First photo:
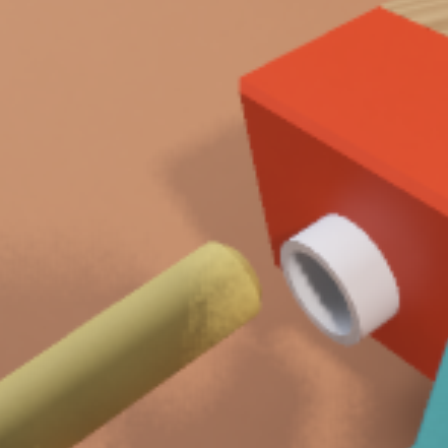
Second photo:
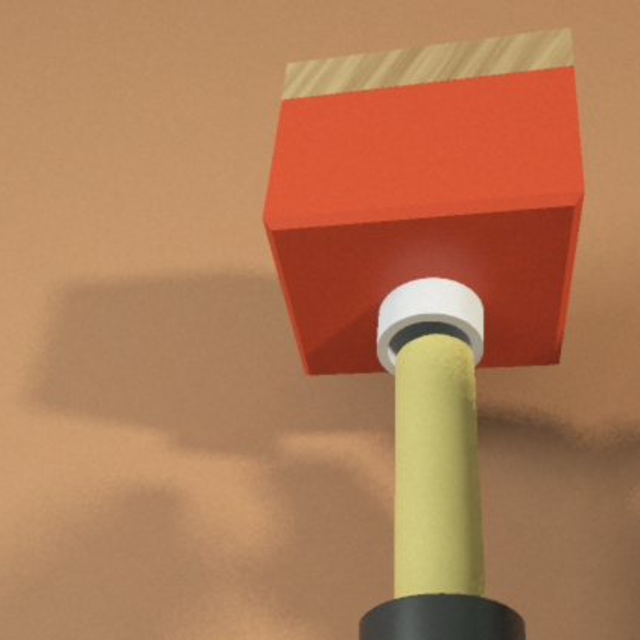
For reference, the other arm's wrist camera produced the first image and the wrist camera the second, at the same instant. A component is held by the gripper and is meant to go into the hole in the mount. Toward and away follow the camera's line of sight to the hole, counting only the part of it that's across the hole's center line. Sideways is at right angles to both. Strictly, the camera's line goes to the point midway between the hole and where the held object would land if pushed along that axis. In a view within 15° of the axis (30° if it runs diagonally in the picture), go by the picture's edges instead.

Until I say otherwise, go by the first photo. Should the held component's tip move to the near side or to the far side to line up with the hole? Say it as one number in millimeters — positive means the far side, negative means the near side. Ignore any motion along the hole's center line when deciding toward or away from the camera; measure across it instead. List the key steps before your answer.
The first photo: tip at (241, 272), hole at (319, 293)
The second photo: tip at (434, 352), hole at (429, 350)
Let g be the gap along the axis, d the offset away from the first photo's camera, and s the offset downward in the first photo
s ≈ -10.0 mm
In the first photo it looks 8.3 mm out along the axis: 0.92 g + 0.39 d + 0.01 s = 8.3
In the second photo it looks 0.8 mm across the axis (right is positive): -0.64 d + 0.77 s = 0.8
Solving: g = 14.8 mm, d = -13.3 mm
Answer: 13.3

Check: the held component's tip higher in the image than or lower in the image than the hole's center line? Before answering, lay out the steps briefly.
Tip at (241, 272), hole at (319, 293)
Gap along the axis ≈ 14.8 mm
Pushed straight in, it lands at (313, 226)
Its miss has a component of 59.0 px toward the top of the picture
Scale that way ≈ 5.9 px/mm
Offset = 59.0 / 5.9 = 10.0 mm
Answer: Higher

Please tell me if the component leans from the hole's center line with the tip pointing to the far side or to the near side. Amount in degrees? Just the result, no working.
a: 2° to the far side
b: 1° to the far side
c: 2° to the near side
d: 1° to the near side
a

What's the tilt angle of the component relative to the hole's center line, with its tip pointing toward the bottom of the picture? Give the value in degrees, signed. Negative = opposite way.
-2
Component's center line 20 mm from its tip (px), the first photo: (140, 342)
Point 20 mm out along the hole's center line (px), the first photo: (229, 354)
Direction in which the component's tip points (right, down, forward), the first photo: [0.67, -0.48, 0.57]
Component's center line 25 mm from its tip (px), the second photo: (436, 471)
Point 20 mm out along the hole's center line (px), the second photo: (427, 431)
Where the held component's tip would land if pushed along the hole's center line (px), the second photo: (435, 290)
